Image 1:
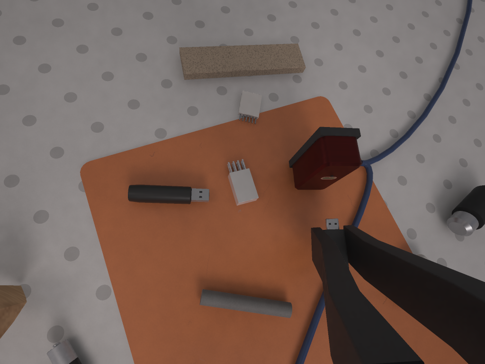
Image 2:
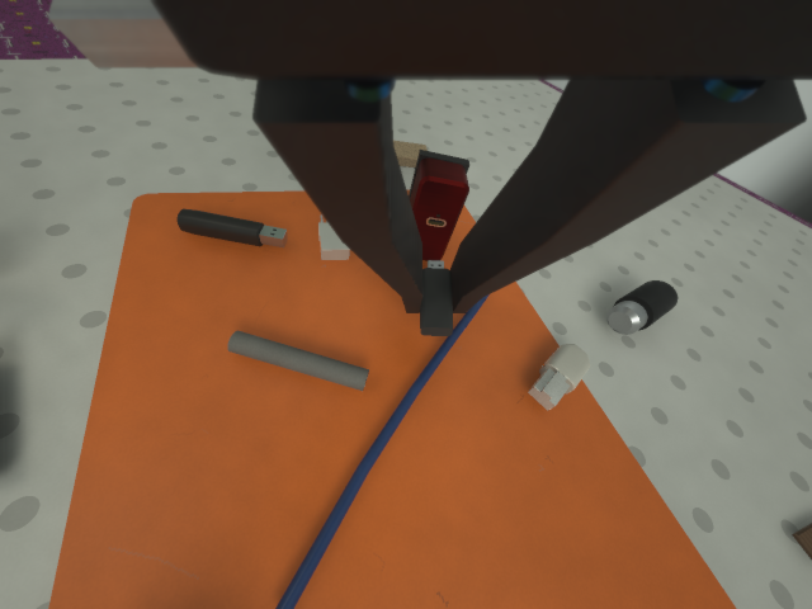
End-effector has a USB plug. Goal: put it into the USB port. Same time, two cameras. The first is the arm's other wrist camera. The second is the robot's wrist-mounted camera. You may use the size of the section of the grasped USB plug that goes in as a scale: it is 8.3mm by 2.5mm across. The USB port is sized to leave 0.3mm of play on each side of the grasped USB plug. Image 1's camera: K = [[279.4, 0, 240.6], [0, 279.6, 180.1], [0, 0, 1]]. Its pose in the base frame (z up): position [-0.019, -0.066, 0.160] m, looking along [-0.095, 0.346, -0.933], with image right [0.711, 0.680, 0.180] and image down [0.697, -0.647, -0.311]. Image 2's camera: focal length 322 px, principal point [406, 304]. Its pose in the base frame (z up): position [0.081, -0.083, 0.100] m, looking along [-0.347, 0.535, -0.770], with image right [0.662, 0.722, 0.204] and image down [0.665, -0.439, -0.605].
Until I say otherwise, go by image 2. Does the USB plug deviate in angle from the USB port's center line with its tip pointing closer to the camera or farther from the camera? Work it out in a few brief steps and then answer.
Tip at [435, 261]
30 mm back along its center line: [436, 314]
If it were straight, that would be at [439, 311]
The difference has a component of 2.5 px farther from the camera
At about 1.39 px/mm, that's 2.5 / 1.39 = 1.8 mm
Its back end leans asin(1.8 / 30) = 3° that way, so its tip points closer to the camera
So: Closer
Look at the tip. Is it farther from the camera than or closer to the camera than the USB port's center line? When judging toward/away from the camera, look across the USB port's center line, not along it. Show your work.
Image 2: tip at [435, 261], USB port at [436, 222]
Image 1: tip at [331, 218], USB port at [328, 178]
Let g be the gap along the axis, d the offset away from image 2's camera, and s the offset to the right in image 2
s ≈ -1.7 mm
In image 2 it looks 18.4 mm out along the axis: 0.61 g + 0.79 d + 0.01 s = 18.4
In image 1 it looks 26.2 mm out along the axis: 0.96 g + 0.28 d + 0.05 s = 26.2
Solving: g = 26.6 mm, d = 2.8 mm
So: Farther
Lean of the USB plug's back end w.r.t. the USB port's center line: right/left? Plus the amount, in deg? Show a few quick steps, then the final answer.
Tip at [435, 261]
30 mm back along its center line: [436, 314]
If it were straight, that would be at [439, 311]
The difference has a component of 3.0 px left
At about 2.34 px/mm, that's 3.0 / 2.34 = 1.3 mm
Its back end leans asin(1.3 / 30) = 2° that way, so its tip points right
So: Left, 2°
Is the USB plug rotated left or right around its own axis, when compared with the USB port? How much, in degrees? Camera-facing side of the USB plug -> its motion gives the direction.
Left, 12°
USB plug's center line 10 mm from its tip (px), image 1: [333, 234]
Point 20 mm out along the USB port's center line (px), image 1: [333, 207]
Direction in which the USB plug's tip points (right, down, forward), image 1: [-0.02, -0.97, 0.24]
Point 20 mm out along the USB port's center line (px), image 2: [438, 248]
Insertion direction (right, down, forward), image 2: [0.01, -0.79, 0.62]
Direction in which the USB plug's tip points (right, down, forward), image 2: [0.04, -0.82, 0.57]
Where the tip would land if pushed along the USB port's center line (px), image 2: [433, 226]
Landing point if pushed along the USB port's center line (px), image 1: [325, 179]
